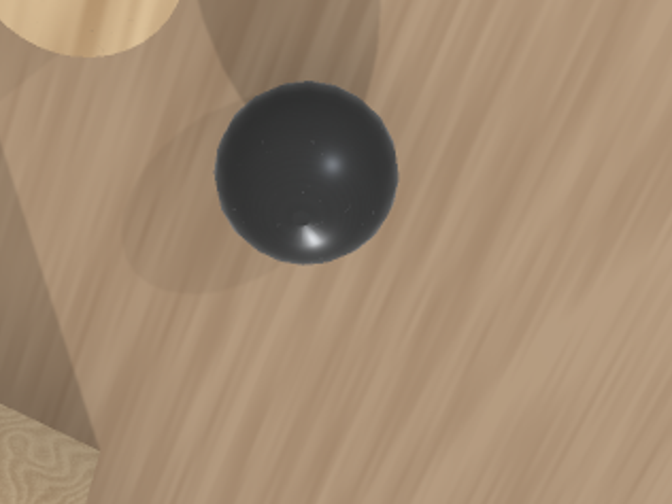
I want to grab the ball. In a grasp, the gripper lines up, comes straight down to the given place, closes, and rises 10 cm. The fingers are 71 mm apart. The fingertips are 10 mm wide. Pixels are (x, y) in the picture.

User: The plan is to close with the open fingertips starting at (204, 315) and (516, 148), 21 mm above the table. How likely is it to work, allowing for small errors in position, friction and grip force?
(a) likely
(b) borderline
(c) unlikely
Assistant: b
